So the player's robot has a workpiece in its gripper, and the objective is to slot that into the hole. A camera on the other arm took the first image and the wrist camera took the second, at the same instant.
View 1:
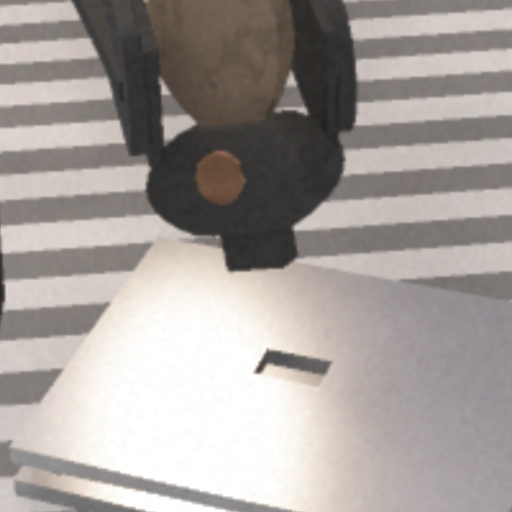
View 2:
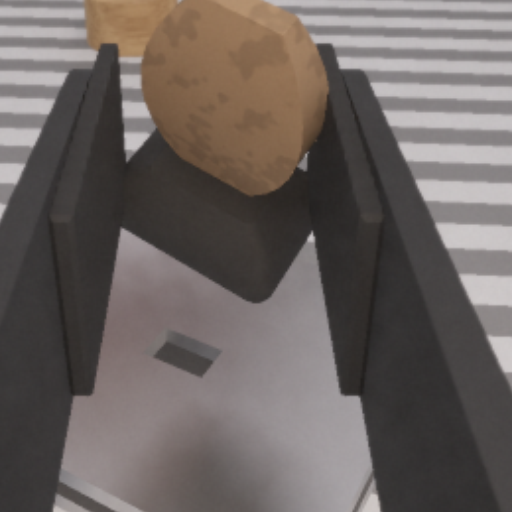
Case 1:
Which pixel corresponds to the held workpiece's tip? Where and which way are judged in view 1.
(263, 265)

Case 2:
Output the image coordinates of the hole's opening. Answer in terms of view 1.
(292, 367)

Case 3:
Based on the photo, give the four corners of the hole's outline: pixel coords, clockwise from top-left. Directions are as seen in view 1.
(266, 348), (332, 361), (318, 387), (252, 373)

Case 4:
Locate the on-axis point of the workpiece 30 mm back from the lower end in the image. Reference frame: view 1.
(225, 62)

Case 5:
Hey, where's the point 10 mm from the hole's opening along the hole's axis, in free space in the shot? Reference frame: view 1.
(291, 313)

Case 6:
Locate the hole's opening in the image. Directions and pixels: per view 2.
(182, 351)

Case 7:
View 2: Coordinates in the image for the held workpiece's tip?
(207, 254)

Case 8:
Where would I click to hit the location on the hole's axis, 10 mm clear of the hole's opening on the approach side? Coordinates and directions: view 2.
(181, 302)

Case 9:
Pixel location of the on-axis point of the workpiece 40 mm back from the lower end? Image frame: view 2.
(237, 64)

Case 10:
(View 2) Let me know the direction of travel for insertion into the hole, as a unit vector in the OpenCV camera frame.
[0.00, 0.86, 0.51]

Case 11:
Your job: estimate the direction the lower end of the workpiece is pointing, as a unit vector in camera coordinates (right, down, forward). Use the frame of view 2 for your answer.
[-0.09, 0.59, 0.80]

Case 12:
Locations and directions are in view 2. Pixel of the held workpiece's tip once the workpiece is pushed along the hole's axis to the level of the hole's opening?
(208, 353)

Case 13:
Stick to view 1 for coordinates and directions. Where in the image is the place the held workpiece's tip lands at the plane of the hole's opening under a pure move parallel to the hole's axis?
(266, 369)

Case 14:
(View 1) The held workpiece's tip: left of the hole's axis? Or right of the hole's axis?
Left

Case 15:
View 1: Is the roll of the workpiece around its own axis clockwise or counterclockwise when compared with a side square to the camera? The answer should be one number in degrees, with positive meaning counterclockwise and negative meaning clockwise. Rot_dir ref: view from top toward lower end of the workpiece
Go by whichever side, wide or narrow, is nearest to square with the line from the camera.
-25

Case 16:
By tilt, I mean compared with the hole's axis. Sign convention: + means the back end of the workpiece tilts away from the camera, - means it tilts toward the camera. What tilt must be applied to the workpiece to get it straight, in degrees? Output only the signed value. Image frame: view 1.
-22

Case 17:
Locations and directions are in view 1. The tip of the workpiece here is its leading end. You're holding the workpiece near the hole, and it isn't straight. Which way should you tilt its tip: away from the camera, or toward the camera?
away

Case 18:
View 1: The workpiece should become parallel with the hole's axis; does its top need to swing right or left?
Right

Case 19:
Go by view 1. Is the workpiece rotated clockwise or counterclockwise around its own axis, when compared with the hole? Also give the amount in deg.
Clockwise, 1°

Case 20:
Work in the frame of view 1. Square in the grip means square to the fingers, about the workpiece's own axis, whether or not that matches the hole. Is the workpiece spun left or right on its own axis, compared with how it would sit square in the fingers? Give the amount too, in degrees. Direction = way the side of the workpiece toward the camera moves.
Left, 31°

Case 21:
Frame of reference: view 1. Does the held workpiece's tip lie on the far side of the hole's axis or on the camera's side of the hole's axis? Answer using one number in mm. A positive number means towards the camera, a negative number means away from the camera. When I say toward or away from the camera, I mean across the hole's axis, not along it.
0.4
